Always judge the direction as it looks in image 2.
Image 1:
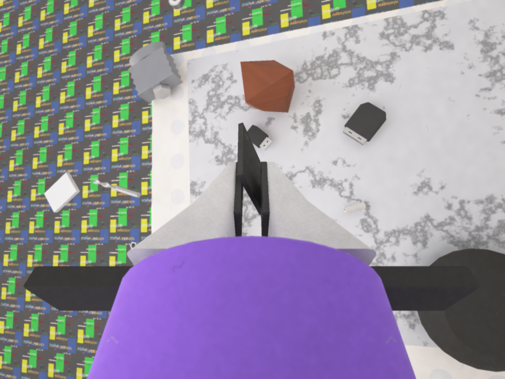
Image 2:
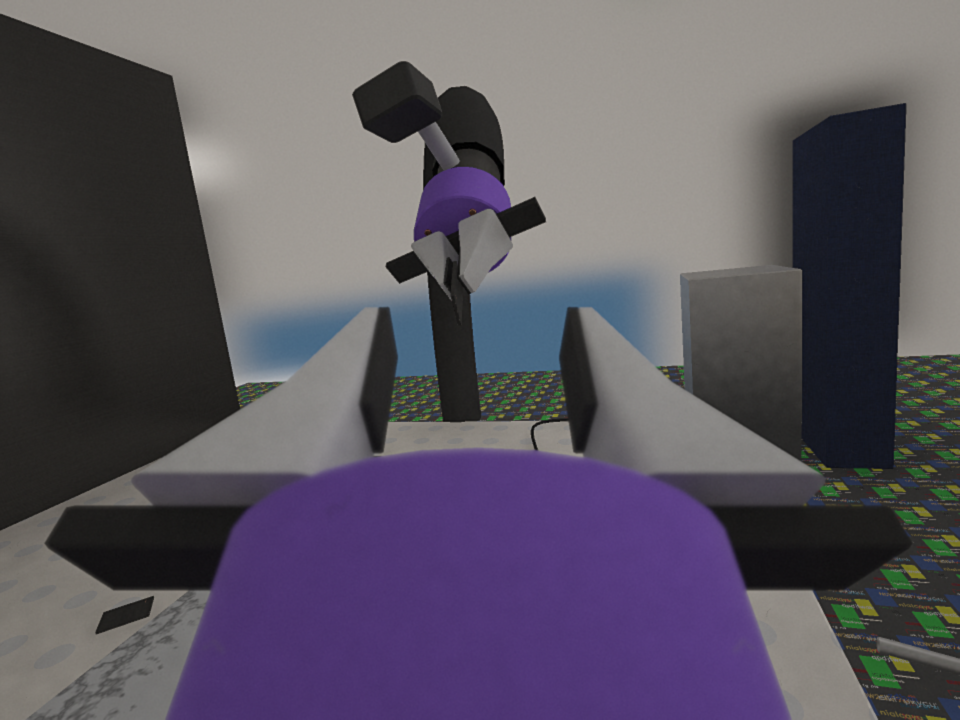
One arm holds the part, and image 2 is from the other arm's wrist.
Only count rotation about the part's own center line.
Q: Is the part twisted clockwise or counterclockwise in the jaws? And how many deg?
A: clockwise, 20°
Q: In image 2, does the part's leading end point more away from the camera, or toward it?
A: toward
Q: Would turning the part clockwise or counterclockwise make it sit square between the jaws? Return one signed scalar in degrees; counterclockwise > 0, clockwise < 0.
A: 20
